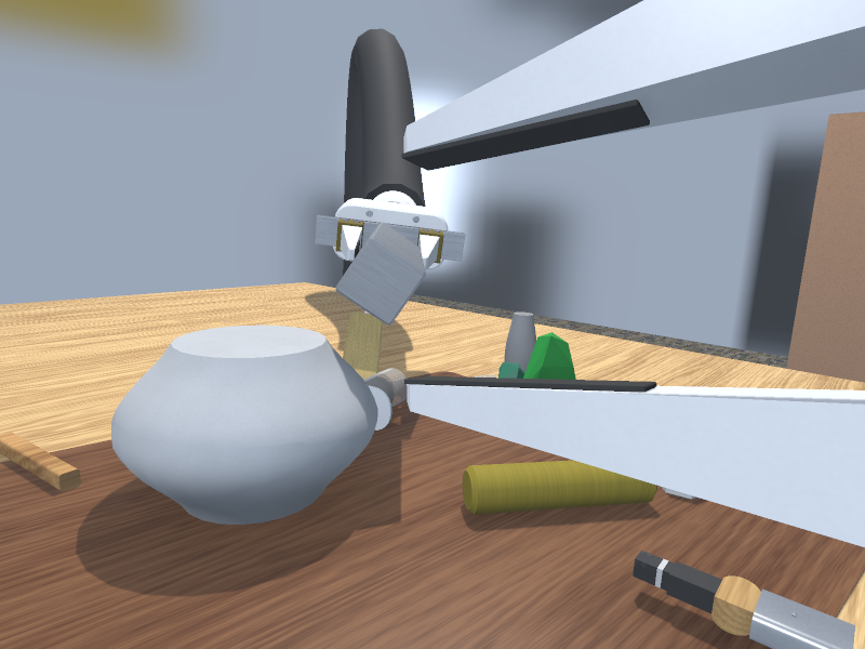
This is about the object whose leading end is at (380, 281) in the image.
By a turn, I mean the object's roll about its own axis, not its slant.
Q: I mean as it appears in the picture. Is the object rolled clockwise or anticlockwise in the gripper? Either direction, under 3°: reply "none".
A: Clockwise
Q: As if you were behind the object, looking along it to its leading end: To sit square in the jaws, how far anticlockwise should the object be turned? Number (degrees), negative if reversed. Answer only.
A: -28
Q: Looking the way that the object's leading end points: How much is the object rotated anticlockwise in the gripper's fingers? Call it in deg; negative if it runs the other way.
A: 28
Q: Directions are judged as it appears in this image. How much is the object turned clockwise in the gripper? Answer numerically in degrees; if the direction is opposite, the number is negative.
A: 28
